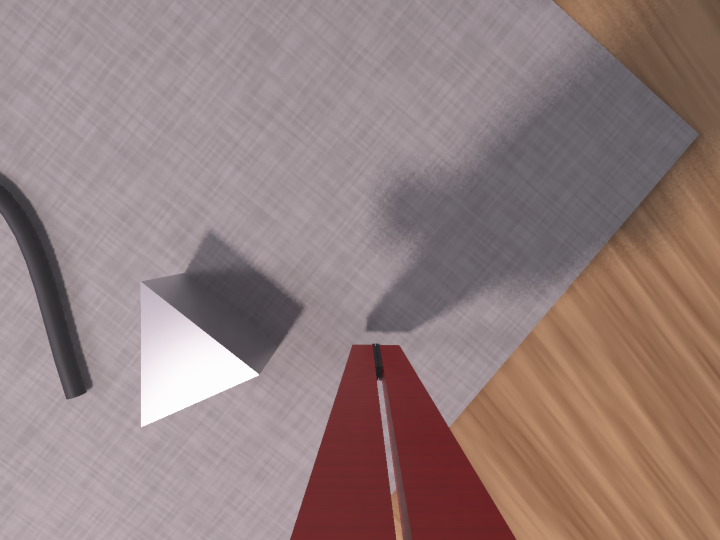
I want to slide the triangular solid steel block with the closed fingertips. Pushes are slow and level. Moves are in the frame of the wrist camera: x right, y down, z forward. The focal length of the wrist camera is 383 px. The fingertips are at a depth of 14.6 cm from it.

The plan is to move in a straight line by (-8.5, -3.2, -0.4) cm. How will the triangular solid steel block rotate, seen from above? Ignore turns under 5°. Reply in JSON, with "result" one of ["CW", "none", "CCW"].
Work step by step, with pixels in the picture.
The push goes from (375, 349) to (144, 266).
In the picture, it goes mostly left.
The center of mass is at (200, 348). Projected to the push's height, it's at (203, 345).
The push's line passes above the center of mass.
Pushing left, above the center of mass, turns it counterclockwise.
Answer: {"result": "CCW"}
